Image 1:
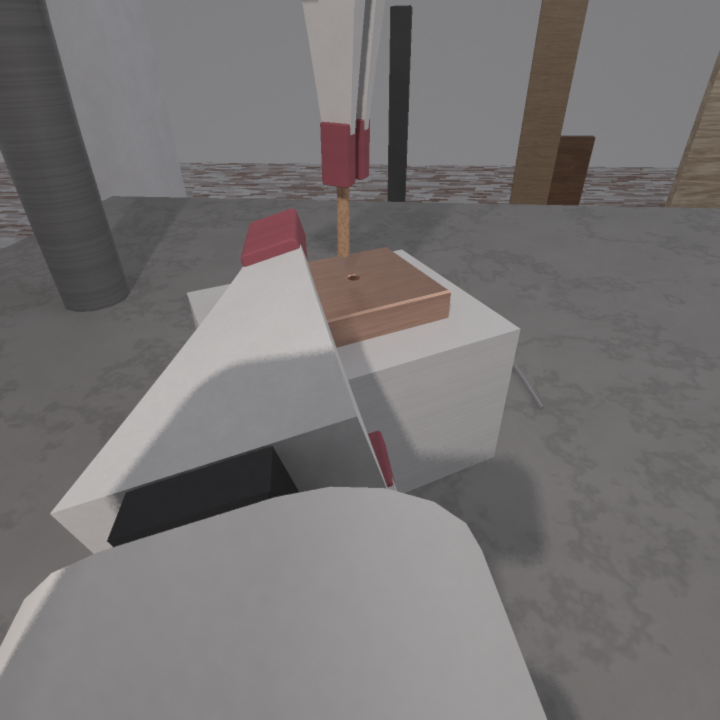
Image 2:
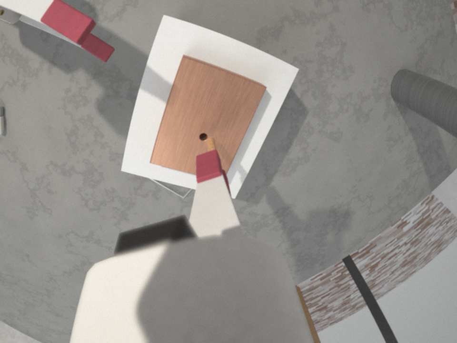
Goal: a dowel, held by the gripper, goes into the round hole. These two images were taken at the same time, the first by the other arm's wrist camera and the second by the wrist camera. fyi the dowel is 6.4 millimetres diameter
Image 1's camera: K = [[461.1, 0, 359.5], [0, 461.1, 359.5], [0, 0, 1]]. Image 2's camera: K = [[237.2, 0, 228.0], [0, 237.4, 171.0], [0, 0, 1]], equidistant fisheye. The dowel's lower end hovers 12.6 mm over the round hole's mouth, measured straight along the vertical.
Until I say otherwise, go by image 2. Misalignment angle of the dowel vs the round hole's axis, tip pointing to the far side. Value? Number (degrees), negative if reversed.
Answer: -2
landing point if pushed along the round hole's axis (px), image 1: [344, 276]
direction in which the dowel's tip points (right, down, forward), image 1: [-0.01, 0.83, 0.56]
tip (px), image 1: [343, 254]
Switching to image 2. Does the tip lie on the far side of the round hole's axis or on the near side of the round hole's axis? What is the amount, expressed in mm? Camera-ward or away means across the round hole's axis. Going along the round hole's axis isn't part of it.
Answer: near side, 1.5 mm
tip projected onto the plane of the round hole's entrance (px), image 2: [209, 134]
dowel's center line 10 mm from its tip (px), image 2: [211, 146]
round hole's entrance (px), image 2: [203, 137]
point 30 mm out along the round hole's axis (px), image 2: [205, 153]
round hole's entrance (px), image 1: [353, 277]
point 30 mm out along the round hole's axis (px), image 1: [352, 223]
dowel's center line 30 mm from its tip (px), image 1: [343, 197]
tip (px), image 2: [210, 140]
